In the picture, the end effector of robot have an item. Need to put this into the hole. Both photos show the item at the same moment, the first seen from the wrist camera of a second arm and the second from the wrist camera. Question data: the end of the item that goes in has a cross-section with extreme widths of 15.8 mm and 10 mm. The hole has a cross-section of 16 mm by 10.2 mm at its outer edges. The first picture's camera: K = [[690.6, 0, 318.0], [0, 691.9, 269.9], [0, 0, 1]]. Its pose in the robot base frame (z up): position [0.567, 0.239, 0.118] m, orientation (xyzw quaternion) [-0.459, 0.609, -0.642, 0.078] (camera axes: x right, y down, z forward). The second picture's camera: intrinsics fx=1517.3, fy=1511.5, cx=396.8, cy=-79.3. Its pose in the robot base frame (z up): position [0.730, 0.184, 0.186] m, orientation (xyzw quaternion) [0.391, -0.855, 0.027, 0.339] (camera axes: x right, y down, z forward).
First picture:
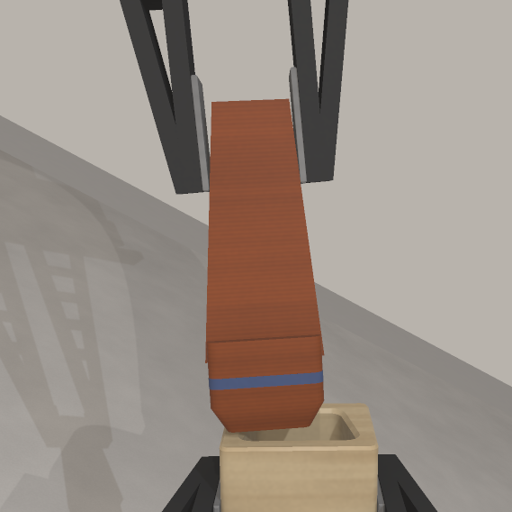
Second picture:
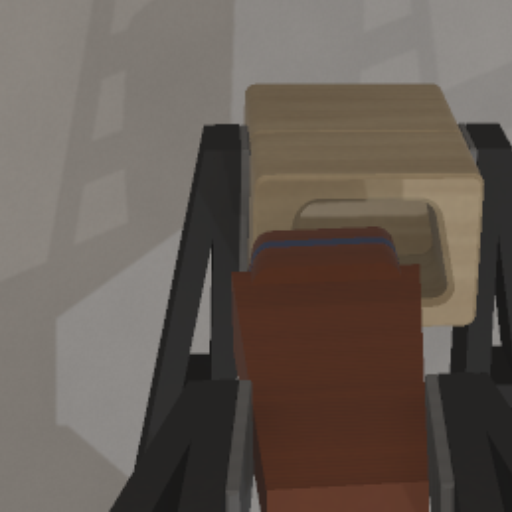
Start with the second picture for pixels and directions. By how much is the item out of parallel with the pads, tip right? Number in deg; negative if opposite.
-2.3

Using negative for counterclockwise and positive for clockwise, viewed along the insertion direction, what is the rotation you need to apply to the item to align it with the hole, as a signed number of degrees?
+2.7°

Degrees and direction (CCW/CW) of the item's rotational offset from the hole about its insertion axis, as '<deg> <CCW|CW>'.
2.7 CCW

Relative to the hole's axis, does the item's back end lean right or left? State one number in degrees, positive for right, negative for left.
-1.4

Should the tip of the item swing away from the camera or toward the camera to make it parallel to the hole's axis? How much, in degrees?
toward, 6.4°

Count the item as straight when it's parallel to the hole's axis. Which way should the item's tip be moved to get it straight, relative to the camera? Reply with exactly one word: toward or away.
toward
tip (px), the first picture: (269, 421)
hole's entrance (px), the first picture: (299, 423)
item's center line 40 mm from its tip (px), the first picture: (253, 143)
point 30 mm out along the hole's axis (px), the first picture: (298, 220)
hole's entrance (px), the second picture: (367, 253)
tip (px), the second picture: (322, 266)
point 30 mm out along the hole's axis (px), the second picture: (411, 429)
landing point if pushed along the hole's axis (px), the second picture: (321, 262)
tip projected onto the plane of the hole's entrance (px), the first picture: (269, 426)

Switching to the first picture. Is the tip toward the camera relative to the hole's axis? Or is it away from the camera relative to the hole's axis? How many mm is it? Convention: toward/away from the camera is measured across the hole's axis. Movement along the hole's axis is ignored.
toward, 1 mm

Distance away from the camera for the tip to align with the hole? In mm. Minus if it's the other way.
1
